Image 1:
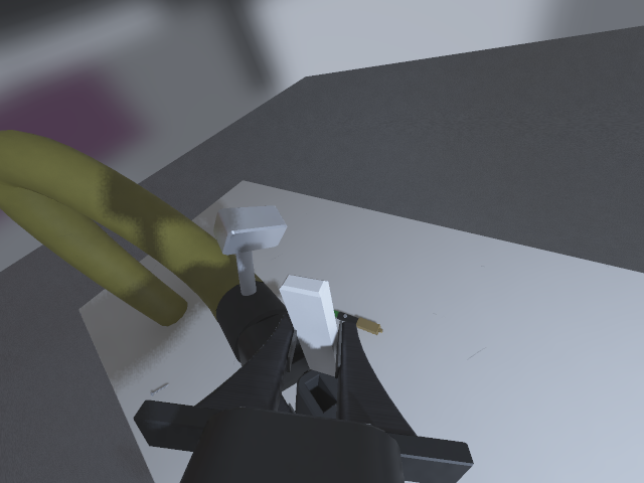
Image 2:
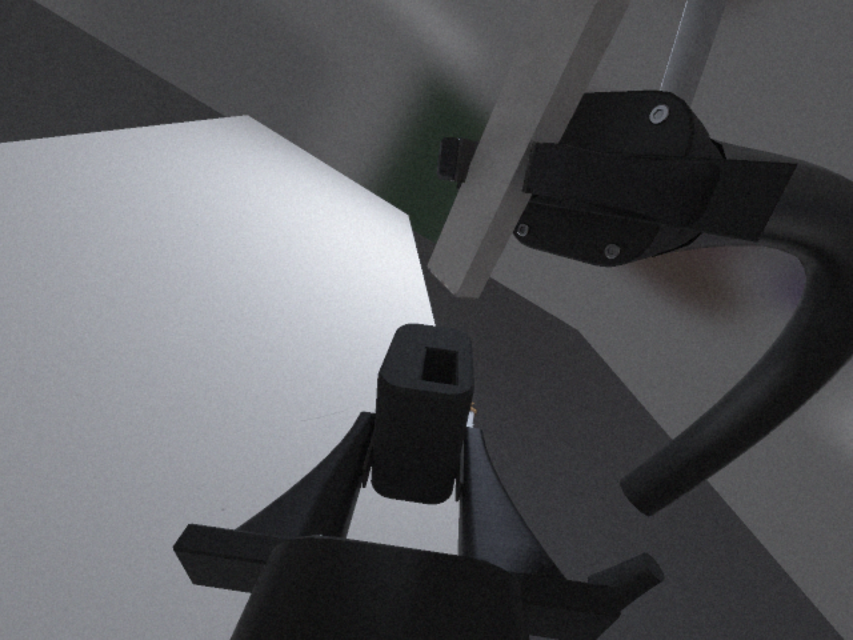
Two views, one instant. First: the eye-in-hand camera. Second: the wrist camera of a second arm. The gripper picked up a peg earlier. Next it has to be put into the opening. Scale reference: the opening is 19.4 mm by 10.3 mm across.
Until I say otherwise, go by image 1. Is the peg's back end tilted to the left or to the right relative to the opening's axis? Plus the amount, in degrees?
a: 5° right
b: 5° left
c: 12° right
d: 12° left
d

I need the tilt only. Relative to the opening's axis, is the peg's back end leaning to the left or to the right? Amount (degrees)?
Left, 12°

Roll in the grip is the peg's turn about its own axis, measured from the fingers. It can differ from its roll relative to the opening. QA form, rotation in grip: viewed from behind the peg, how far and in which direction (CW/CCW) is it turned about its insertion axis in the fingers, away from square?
14° CW

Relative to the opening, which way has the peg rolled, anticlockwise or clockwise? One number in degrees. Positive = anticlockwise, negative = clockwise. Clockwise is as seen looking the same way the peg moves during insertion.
34

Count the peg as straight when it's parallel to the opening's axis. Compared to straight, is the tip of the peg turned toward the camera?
No

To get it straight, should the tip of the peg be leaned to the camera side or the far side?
Lean it 11° to the camera side.
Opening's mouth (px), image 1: (321,392)
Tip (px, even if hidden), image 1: (327,367)
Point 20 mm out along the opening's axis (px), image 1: (324,372)
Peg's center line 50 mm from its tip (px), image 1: (311,313)
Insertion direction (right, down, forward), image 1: [-0.10, 0.85, 0.52]
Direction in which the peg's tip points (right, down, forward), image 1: [0.12, 0.76, 0.64]
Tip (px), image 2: (450,285)
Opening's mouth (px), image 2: (440,364)
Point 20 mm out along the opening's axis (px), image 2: (449,305)
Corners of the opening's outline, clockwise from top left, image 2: (426,347), (456,352), (456,384), (420,378)
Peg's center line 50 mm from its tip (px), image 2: (541,89)
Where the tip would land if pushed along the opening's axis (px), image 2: (438,362)
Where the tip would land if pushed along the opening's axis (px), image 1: (322,393)
